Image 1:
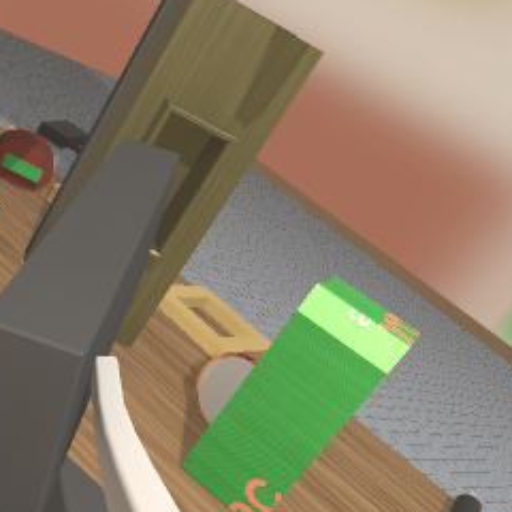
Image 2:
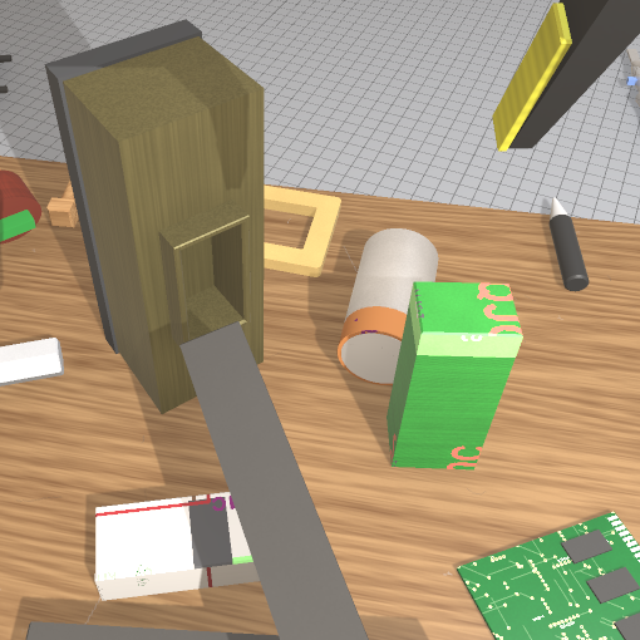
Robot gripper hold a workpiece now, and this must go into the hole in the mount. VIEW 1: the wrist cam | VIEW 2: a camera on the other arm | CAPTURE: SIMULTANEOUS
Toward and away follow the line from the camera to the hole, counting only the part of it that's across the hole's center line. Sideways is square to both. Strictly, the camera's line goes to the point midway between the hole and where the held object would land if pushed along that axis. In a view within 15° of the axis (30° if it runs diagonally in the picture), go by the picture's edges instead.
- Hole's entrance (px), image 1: (164, 186)
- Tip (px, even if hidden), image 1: (133, 207)
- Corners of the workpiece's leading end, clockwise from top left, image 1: (125, 139), (178, 155), (142, 271), (93, 254)
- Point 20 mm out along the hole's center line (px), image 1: (172, 205)
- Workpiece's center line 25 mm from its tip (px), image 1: (118, 234)
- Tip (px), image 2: (224, 364)
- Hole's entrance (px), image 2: (216, 289)
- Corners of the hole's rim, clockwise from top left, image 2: (182, 251), (242, 224), (245, 320), (191, 347)
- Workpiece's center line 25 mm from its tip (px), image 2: (250, 432)
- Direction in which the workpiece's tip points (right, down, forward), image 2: [-0.31, -0.75, 0.58]
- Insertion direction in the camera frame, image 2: [-0.53, -0.59, 0.61]
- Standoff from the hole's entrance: 25.6 mm
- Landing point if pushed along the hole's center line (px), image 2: (184, 314)
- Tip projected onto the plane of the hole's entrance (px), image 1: (127, 183)

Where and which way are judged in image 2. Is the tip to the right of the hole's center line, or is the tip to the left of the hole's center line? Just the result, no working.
Left

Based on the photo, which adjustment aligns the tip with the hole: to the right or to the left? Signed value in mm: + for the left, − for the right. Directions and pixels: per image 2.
-13.6

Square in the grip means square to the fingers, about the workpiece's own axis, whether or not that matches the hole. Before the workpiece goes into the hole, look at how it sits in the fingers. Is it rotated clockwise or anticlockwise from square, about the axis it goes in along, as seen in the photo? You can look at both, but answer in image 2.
It's rotated clockwise from square.

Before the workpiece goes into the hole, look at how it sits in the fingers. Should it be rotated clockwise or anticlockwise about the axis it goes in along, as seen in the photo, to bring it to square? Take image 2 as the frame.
It should be rotated anticlockwise.

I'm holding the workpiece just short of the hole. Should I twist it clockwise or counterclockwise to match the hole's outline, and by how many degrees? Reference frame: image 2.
Clockwise, 14 degrees.

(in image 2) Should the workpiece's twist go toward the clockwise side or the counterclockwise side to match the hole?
clockwise

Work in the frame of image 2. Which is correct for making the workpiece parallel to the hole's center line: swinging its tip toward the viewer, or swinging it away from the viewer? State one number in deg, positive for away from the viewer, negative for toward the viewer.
+1

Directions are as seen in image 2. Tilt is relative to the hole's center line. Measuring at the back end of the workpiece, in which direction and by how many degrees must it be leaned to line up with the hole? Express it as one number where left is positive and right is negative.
-16°

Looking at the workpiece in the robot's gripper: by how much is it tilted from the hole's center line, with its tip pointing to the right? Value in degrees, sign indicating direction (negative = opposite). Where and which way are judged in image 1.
+14

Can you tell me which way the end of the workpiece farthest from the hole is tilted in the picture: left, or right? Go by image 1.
Left

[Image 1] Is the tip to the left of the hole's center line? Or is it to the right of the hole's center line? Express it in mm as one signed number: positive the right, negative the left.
-12.1

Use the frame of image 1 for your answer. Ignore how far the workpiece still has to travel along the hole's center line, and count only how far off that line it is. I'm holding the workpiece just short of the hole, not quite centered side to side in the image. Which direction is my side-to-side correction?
Rightward.
